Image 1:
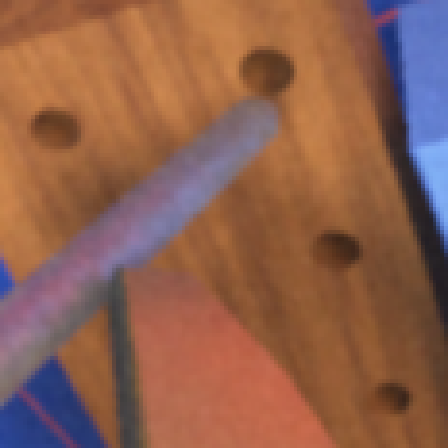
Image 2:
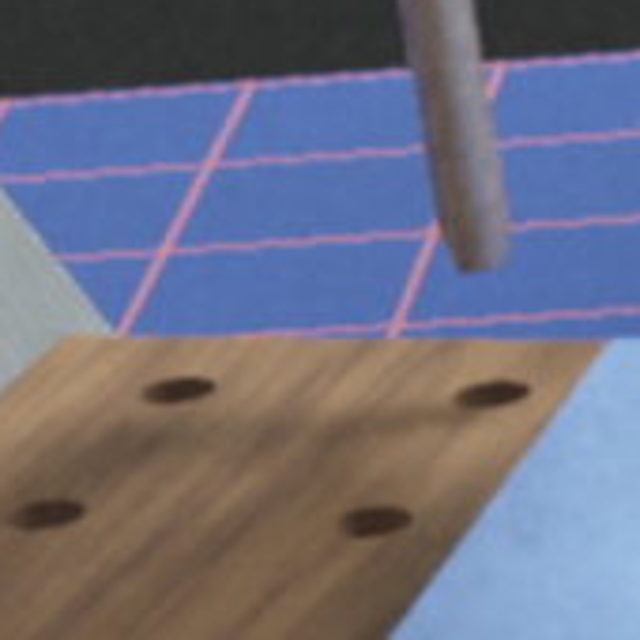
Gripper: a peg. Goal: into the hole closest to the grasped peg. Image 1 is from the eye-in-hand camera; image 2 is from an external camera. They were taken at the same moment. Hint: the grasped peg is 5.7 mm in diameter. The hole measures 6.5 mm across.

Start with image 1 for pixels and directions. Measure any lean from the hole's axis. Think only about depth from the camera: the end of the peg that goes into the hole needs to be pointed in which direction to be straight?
Toward the camera

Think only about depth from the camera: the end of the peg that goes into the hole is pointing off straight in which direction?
Away from the camera

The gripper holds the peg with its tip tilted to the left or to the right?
The tip is tilted to the right.

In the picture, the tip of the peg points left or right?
right

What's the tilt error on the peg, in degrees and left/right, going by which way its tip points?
17° right
